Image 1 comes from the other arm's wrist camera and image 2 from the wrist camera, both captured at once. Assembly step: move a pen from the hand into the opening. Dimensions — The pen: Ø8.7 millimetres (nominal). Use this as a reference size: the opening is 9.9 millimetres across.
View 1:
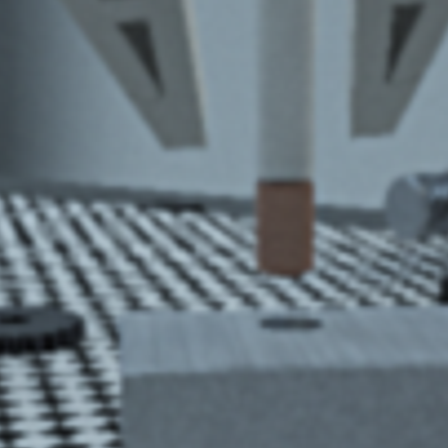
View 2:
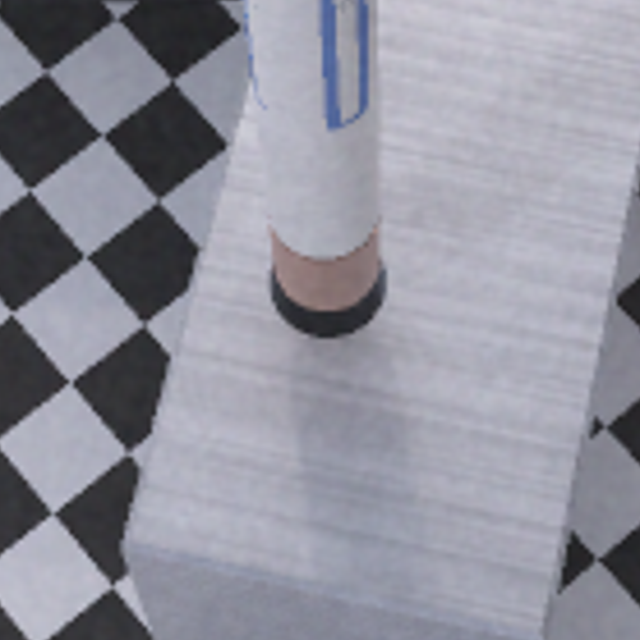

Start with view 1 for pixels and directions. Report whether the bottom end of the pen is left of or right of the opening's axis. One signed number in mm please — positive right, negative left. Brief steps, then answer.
Lower end at [285, 273], opening at [290, 323]
Gap along the axis ≈ 7.8 mm
Pushed straight in, it lands at [284, 324]
Its miss has a component of 6.1 px left
Scale that way ≈ 6.66 px/mm
Offset = 6.1 / 6.66 = 0.9 mm
=> -0.9

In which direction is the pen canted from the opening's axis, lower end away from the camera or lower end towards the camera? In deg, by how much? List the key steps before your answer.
If it were straight, the pen would be seen about 79° from end-on
It's seen about 79° from end-on
Its rear end leans 79 - 79 = 0°
=> 0 degrees

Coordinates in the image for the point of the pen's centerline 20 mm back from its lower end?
[285, 137]

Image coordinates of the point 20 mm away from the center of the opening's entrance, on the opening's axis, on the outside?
[291, 190]

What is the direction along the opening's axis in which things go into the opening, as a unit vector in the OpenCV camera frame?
[-0.01, 0.97, 0.23]

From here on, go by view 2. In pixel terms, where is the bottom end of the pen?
[327, 263]

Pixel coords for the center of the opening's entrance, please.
[328, 281]

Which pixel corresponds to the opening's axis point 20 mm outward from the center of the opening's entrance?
[323, 201]

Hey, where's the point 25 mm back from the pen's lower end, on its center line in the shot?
[320, 157]

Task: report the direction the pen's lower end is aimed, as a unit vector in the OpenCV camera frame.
[0.03, 0.40, 0.92]

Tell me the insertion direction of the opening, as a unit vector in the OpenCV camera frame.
[0.03, 0.40, 0.91]

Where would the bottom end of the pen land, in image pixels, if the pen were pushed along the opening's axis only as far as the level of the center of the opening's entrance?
[329, 293]
